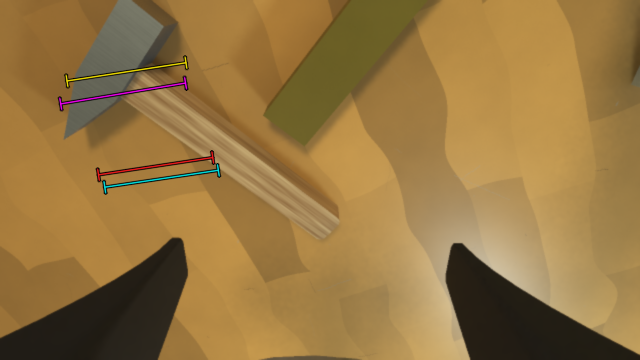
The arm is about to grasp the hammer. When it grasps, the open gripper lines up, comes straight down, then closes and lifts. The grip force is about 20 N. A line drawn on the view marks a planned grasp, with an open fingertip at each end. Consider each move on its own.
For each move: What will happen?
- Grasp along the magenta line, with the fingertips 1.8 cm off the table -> It slips out of the fingers as they lift.
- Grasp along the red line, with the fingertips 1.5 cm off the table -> A finger hits the hammer on the way in.
